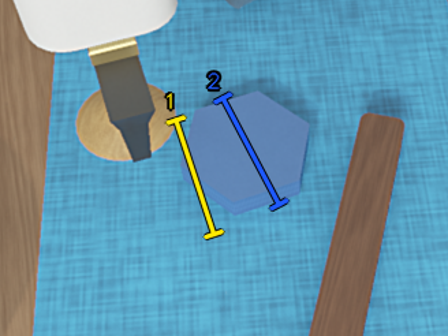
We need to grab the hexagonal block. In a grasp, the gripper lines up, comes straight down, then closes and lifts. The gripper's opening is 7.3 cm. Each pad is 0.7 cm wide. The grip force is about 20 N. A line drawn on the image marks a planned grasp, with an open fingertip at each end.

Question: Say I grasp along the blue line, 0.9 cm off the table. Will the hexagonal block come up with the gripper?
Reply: Yes.
